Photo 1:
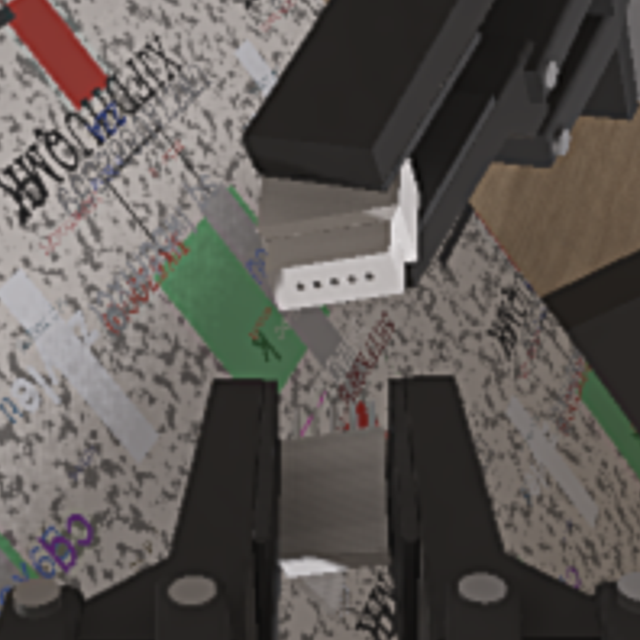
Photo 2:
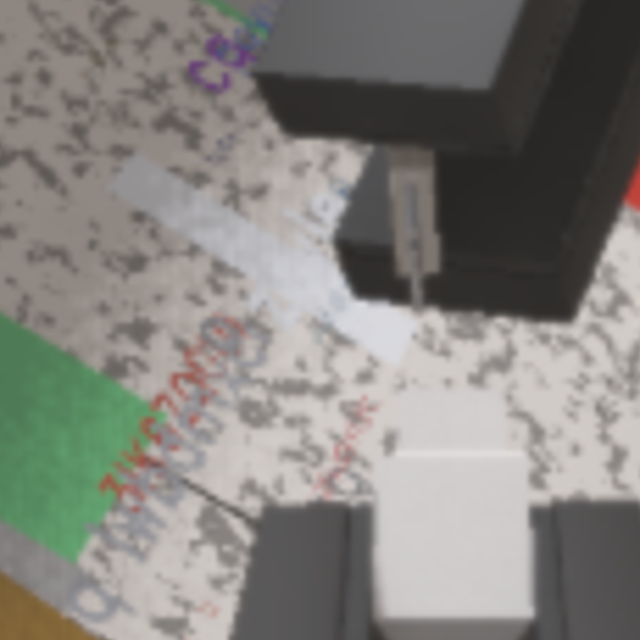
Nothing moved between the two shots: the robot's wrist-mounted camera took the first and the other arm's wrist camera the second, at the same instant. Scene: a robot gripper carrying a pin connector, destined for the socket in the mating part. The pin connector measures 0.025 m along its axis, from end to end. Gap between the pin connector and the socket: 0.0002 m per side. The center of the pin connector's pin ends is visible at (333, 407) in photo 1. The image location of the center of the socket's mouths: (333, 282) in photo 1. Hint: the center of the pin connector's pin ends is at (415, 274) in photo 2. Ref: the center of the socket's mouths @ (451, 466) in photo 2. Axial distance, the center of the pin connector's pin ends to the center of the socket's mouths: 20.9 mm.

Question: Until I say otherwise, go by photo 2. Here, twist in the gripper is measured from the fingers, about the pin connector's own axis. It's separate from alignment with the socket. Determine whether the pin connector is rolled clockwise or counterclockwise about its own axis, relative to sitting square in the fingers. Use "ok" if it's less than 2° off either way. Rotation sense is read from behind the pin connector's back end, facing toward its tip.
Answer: counterclockwise
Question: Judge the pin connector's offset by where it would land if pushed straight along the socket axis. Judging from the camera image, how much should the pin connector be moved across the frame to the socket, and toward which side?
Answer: 3 mm toward the right
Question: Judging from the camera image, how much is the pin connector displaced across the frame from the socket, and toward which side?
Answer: 3 mm toward the left
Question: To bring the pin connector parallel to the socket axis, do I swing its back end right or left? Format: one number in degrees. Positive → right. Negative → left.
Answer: 1
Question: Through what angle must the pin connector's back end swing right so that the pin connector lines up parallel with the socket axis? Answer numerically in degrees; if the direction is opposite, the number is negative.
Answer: 1
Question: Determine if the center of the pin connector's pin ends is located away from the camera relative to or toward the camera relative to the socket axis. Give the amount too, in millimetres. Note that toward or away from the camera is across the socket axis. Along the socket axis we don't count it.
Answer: 0 mm
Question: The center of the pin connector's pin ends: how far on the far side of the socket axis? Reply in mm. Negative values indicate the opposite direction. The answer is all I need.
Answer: 0
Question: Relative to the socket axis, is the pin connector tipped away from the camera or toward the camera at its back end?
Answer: toward
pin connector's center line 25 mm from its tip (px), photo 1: (336, 564)
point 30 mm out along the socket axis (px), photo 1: (321, 447)
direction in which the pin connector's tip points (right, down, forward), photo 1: [0.02, -0.73, 0.68]
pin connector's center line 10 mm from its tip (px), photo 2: (412, 186)
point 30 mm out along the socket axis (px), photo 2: (448, 201)
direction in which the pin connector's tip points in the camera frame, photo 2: [0.01, 0.79, -0.61]
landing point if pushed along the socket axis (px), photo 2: (415, 463)
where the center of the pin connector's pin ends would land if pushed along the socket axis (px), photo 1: (341, 295)
